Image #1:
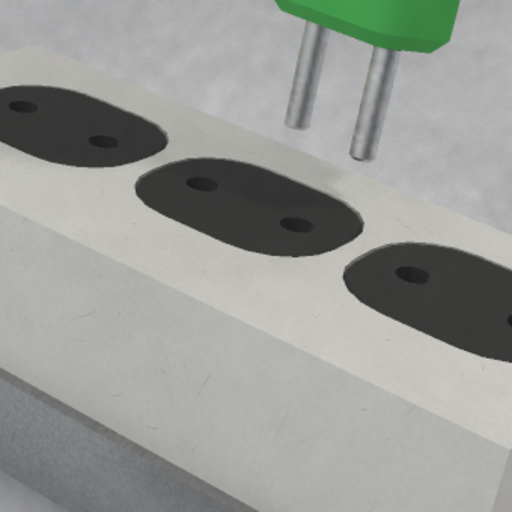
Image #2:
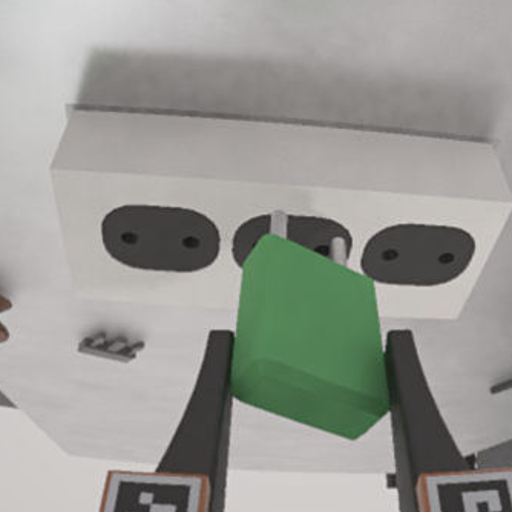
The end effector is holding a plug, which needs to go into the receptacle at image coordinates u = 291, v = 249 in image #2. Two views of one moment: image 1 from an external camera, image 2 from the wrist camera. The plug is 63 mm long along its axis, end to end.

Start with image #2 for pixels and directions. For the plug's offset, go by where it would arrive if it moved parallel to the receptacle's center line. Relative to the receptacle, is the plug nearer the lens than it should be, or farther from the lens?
Nearer

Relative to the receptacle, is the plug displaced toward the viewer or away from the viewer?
Toward the viewer

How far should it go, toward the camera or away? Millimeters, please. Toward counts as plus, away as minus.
-16.2 mm

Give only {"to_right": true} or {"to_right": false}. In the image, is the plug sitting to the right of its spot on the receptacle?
{"to_right": true}

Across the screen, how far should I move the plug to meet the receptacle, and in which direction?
5.2 mm to the left

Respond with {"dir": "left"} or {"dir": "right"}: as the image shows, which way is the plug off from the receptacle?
{"dir": "right"}

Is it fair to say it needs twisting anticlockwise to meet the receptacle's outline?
Yes

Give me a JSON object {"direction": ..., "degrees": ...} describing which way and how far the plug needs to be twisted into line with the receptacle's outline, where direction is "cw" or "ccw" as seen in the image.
{"direction": "ccw", "degrees": 23}

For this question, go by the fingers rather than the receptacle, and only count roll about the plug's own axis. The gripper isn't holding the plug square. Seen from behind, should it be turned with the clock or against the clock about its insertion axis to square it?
It should be turned against the clock.

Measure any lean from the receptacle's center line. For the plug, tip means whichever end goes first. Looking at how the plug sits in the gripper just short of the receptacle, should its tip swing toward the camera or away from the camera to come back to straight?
Its tip should swing 10° toward the camera.

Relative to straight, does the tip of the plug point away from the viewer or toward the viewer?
away

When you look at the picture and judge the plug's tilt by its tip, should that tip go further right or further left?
The tip should go further left.
